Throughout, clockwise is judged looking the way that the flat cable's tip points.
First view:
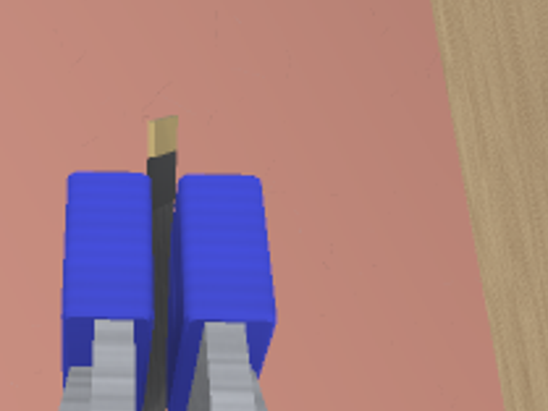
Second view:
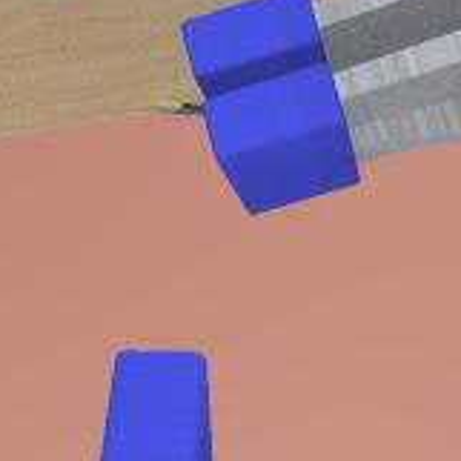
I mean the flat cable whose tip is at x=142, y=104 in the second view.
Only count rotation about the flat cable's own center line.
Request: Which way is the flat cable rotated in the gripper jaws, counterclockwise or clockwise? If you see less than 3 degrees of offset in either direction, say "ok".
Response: counterclockwise

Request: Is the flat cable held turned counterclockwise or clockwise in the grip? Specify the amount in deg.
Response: 25 degrees counterclockwise
